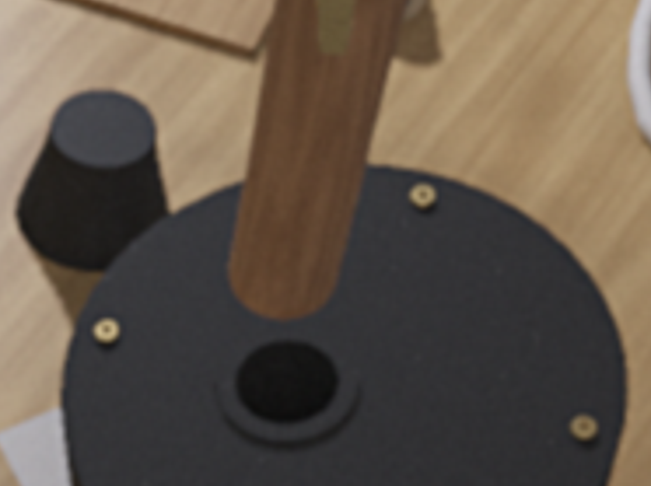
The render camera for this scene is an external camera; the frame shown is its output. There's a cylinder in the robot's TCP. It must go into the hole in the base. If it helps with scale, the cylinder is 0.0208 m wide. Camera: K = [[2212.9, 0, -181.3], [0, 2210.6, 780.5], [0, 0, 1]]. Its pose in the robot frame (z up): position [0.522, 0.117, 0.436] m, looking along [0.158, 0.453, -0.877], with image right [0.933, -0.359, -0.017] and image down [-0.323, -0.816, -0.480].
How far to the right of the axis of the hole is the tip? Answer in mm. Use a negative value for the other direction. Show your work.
Tip at (281, 278), hole at (286, 382)
Gap along the axis ≈ 37.0 mm
Pushed straight in, it lands at (278, 387)
Its miss has a component of 7.7 px to the left
Scale that way ≈ 4.86 px/mm
Offset = 7.7 / 4.86 = 1.6 mm
Final answer: -1.6
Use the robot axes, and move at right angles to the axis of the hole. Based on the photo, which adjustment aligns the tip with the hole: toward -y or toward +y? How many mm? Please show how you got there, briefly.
Move to the right ≈ 1.6 mm, along [0.87, -0.47, 0.14]
Move further from the camera ≈ 1.4 mm, along [0.46, 0.88, 0.08]
y: 1.6 × -0.47 + 1.4 × 0.88 = 0.5 mm
Final answer: +y, 0.5 mm
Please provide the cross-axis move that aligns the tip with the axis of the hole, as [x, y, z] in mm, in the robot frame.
[2.0, 0.5, 0.3]
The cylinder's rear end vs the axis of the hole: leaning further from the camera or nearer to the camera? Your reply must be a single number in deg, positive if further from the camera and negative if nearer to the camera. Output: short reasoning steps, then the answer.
Tip at (281, 278)
50 mm back along its center line: (314, 122)
If it were straight, that would be at (287, 100)
The difference has a component of 20.7 px nearer to the camera
At about 4.48 px/mm, that's 20.7 / 4.48 = 4.6 mm
Its rear end leans asin(4.6 / 50) = 5° that way, so its tip points further from the camera
Final answer: -5
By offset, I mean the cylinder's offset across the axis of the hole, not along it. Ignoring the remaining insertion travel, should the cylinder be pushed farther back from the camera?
Yes.
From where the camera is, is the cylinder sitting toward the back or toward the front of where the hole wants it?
front
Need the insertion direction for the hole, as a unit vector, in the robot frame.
[0.16, 0.00, -0.99]
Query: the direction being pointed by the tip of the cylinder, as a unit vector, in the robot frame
[0.12, 0.13, -0.98]
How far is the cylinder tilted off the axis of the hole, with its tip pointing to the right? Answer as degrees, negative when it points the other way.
-6
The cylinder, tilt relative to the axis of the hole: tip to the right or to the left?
left
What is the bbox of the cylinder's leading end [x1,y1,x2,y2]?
[238, 241, 325, 315]
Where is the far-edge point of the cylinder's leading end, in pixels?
(283, 241)
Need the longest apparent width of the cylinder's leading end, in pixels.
87 px
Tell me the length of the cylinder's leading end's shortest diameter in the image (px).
74 px
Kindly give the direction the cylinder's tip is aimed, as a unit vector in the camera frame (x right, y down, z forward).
[0.08, 0.33, 0.94]
